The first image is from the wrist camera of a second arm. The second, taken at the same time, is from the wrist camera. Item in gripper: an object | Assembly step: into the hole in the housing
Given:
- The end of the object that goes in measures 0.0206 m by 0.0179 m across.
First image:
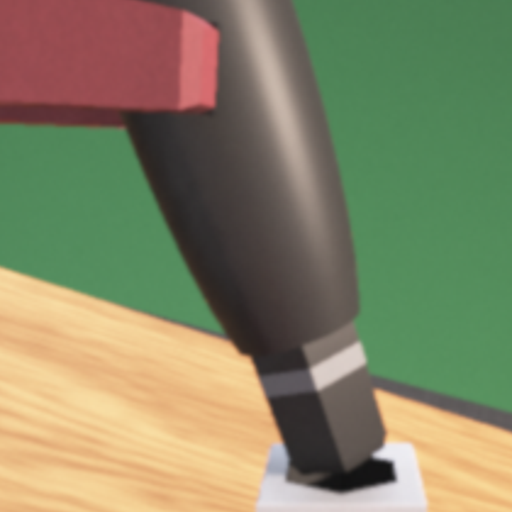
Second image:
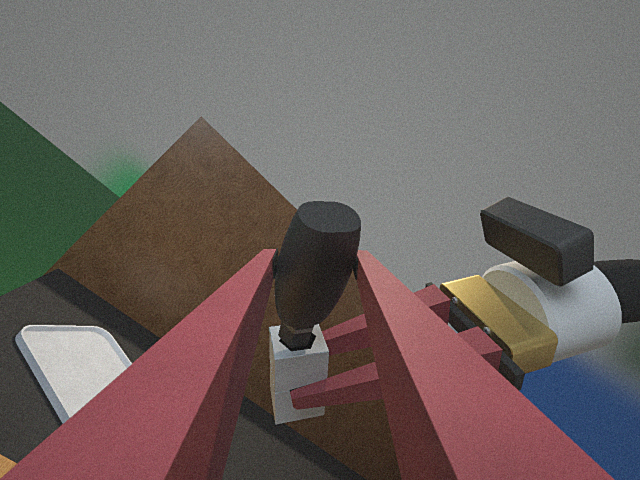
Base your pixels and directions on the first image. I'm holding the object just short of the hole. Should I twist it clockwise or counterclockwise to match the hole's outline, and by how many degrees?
Clockwise, 5 degrees.
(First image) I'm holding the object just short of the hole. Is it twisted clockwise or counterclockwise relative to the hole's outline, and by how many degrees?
Counterclockwise, 5 degrees.
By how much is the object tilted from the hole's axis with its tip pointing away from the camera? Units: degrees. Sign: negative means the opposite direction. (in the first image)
6
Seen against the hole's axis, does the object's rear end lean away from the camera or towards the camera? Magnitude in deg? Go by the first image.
towards, 6°
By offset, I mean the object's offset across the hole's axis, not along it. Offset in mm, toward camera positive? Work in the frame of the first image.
-2.3 mm
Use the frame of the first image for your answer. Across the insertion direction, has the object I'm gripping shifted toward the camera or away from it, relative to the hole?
It has shifted away from the camera.
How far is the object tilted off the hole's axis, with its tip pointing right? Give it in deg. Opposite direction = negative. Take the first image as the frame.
17
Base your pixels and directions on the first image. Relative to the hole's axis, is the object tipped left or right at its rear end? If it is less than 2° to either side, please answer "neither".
left
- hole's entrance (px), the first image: [341, 470]
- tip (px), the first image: [340, 451]
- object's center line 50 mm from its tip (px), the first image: [241, 161]
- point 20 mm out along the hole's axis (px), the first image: [341, 360]
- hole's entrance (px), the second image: [297, 338]
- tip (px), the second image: [294, 335]
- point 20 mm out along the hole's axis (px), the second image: [298, 311]
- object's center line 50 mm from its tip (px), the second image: [311, 278]
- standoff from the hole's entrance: 2.8 mm
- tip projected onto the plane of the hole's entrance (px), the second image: [294, 339]
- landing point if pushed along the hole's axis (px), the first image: [340, 466]
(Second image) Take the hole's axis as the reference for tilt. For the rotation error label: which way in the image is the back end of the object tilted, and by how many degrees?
Right, 9°
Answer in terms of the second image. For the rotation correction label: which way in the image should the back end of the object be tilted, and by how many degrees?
Left, 9°
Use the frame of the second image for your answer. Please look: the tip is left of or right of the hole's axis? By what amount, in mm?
left, 2.2 mm
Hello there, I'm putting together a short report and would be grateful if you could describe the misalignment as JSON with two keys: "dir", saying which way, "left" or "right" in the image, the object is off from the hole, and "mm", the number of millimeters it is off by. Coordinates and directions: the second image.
{"dir": "left", "mm": 2.2}
